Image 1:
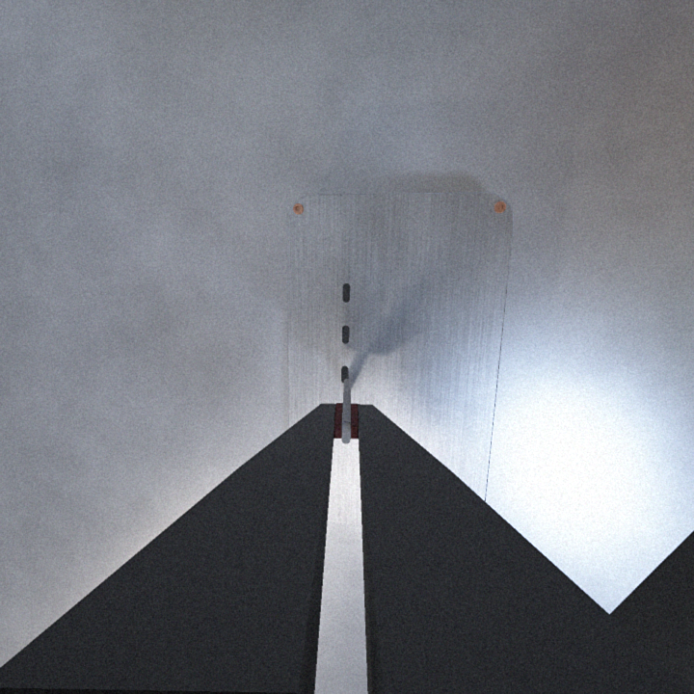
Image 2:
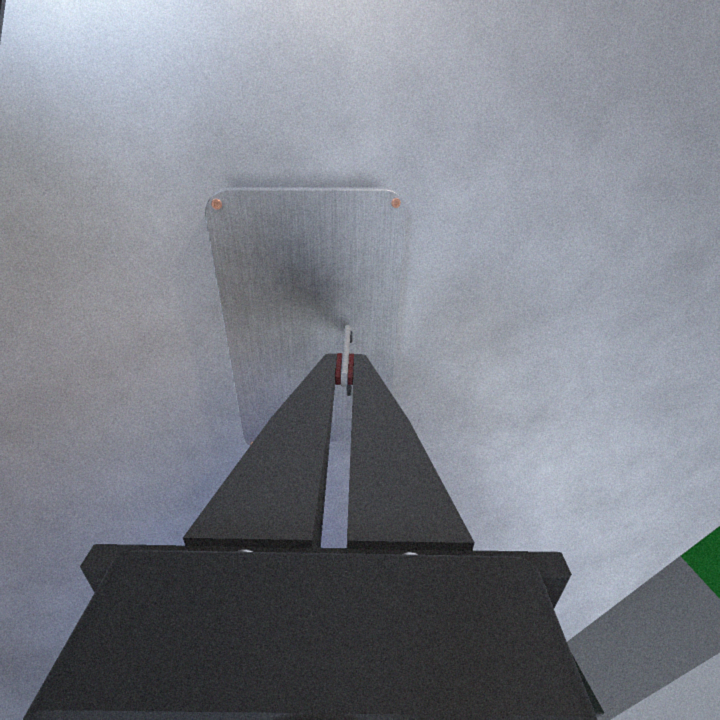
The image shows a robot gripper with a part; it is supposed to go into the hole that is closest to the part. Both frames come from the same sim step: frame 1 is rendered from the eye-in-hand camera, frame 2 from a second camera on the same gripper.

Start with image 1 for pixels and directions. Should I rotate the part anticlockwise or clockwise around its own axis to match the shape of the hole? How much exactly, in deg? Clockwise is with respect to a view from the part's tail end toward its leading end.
0.0°
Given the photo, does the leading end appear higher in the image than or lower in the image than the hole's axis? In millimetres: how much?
4.6 mm lower
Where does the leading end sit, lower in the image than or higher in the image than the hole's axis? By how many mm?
4.6 mm lower
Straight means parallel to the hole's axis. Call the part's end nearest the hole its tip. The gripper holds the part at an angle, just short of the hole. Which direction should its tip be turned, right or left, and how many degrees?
Right, 10.7 degrees
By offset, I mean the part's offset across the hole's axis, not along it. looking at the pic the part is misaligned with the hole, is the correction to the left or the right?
to the left
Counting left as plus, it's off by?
-1.5 mm
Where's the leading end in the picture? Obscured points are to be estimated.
(347, 387)
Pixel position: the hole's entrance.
(344, 374)
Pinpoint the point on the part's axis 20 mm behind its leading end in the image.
(346, 404)
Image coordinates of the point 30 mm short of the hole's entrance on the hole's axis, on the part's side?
(327, 397)
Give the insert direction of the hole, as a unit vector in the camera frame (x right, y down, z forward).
[0.19, -0.19, 0.96]
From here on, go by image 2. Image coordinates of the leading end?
(347, 331)
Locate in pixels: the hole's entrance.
(349, 336)
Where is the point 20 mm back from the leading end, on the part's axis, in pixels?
(346, 351)
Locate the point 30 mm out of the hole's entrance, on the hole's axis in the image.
(360, 367)
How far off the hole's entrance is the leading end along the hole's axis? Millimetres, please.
2.6 mm
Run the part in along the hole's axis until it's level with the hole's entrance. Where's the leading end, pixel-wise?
(346, 329)
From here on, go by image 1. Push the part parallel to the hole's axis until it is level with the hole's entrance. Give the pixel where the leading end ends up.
(348, 385)
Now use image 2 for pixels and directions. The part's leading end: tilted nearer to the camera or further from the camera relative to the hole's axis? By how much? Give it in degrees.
3.8° further
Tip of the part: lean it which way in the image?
Left
